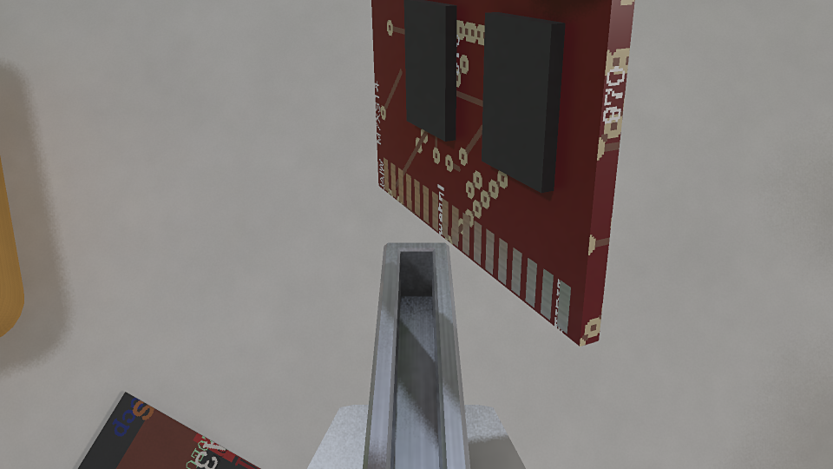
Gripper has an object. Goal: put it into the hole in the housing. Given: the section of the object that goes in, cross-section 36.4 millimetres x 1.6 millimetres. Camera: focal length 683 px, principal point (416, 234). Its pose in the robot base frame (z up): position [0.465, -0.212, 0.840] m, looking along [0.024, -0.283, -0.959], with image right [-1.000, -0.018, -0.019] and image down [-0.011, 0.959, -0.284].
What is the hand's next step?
Tilt the object's tail end 2° towards the camera, pivoting on its leading end. Roll it 25° clockwise, as seen from its tail end. Move the object 4.1 mm left and 1.2 mm towards the camera. Then guide it straight in.
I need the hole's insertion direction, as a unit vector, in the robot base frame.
[0.00, 0.74, -0.67]
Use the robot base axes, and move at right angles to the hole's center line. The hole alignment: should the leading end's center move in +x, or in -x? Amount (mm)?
+x, 4.1 mm
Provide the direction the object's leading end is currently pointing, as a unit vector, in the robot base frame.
[-0.02, 0.77, -0.64]
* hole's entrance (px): (416, 341)
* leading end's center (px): (461, 246)
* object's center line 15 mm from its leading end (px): (464, 78)
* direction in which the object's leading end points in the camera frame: [0.02, 0.92, 0.40]
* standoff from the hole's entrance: 9.6 mm
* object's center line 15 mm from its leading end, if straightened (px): (467, 79)
